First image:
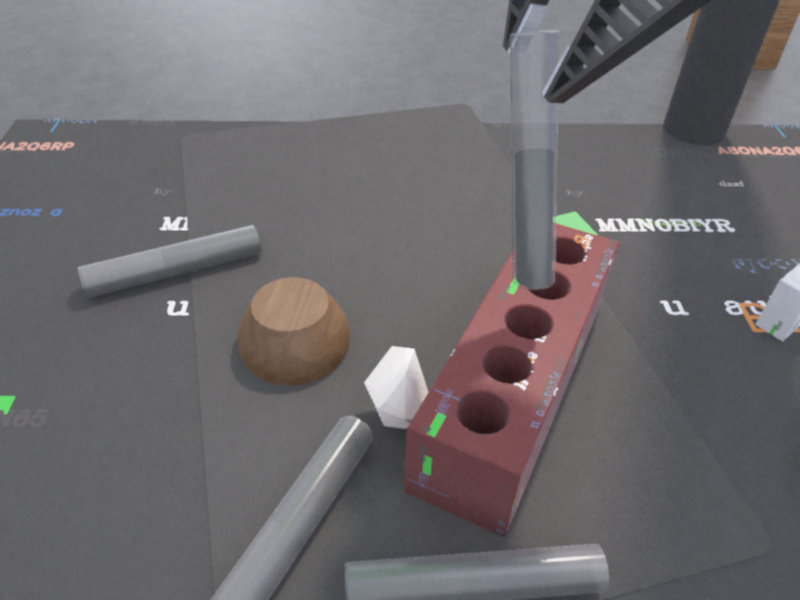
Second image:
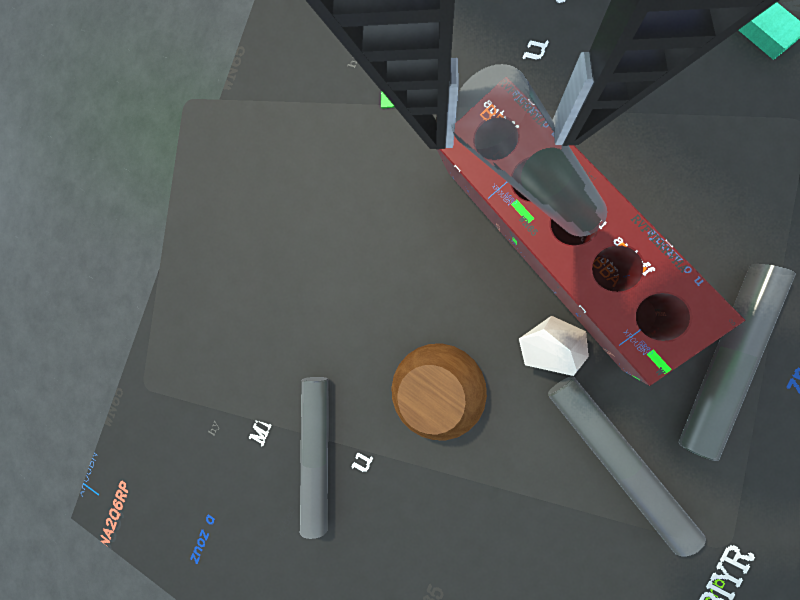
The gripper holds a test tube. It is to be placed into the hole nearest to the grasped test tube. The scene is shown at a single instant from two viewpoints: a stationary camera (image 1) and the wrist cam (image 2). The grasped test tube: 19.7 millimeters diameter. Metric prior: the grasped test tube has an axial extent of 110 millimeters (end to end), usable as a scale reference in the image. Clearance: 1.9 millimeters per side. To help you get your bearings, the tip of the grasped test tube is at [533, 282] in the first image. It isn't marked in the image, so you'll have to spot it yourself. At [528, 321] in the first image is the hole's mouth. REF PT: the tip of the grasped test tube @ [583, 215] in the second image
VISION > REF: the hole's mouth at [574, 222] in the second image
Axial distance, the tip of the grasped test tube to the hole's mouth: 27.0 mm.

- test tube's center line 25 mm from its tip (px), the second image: [571, 201]
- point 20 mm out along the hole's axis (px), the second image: [581, 214]
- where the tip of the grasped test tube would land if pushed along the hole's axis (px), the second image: [574, 226]
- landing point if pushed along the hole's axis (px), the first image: [525, 322]
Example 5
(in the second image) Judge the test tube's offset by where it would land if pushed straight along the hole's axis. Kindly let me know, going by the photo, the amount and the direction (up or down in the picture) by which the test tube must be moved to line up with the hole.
Up, 2 mm
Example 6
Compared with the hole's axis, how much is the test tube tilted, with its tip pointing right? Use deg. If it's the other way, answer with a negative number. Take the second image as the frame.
20
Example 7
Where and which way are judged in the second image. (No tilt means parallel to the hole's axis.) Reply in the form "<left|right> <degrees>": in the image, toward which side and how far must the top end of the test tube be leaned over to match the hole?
right 20
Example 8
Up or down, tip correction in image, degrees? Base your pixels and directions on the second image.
Up 2°
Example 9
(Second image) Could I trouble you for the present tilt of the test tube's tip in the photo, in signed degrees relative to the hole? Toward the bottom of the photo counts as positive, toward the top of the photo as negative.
+2°
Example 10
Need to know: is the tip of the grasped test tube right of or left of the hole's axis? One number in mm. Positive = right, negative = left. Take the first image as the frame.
-2
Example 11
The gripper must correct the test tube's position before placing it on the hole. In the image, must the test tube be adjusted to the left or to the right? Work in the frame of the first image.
To the right
